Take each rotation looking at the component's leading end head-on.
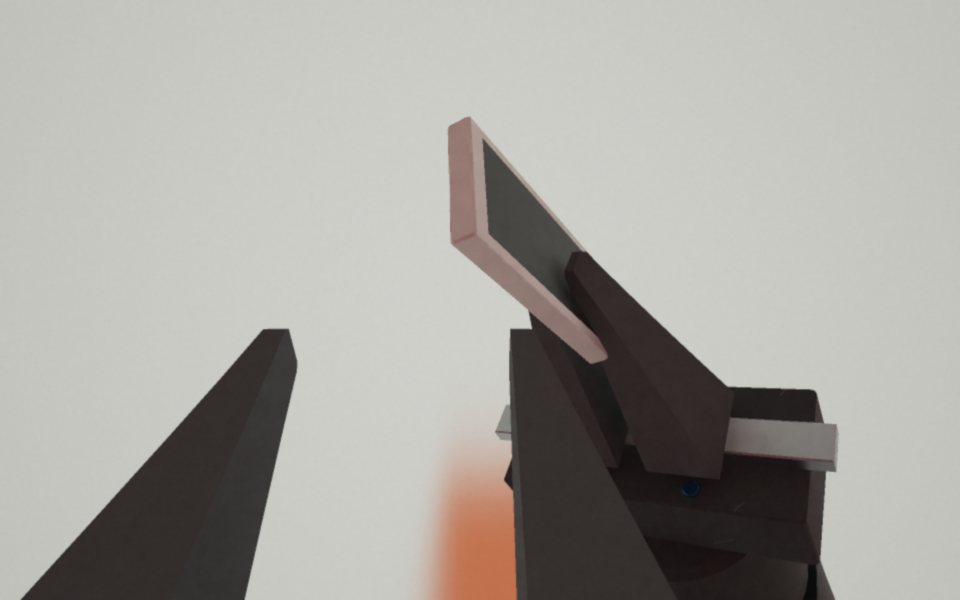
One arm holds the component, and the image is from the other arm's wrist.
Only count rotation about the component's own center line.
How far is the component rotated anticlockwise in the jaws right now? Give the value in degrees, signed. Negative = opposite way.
18
